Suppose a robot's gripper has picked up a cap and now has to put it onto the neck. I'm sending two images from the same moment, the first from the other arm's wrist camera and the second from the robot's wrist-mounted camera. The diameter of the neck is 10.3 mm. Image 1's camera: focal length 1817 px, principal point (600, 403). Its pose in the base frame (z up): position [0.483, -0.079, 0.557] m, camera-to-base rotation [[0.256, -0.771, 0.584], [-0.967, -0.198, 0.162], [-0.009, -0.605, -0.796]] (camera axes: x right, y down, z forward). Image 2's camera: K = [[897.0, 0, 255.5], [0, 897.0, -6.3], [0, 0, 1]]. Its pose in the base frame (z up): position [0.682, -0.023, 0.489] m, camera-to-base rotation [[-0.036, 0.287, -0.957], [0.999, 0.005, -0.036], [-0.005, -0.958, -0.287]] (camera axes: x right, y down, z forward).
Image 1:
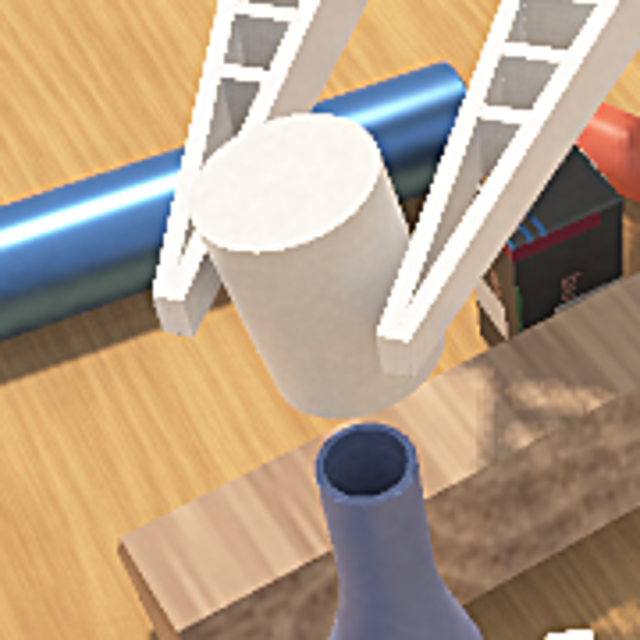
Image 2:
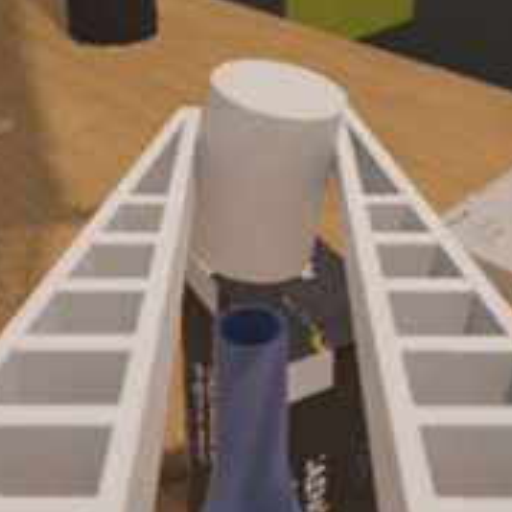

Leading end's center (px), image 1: (359, 352)
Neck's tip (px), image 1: (365, 462)
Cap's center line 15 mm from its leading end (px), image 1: (310, 240)
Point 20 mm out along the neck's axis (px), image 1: (341, 335)
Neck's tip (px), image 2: (250, 326)
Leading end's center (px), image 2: (247, 244)
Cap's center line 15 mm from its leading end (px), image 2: (268, 140)
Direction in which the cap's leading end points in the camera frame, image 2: [-0.18, 0.94, 0.29]
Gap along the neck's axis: 14 mm
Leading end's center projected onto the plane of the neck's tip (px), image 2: (248, 339)
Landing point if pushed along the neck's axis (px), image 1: (375, 442)

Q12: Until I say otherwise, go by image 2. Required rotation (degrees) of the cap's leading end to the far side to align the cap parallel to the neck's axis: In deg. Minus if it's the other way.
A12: -1

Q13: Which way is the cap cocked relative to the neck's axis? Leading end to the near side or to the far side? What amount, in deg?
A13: 1° to the far side

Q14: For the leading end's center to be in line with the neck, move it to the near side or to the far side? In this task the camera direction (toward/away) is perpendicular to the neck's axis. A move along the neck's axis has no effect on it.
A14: Far side

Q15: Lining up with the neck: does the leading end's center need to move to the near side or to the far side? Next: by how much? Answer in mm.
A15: 3 mm to the far side

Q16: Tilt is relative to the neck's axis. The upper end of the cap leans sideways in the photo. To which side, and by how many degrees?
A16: Right, 11°

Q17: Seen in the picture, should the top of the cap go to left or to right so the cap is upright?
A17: left
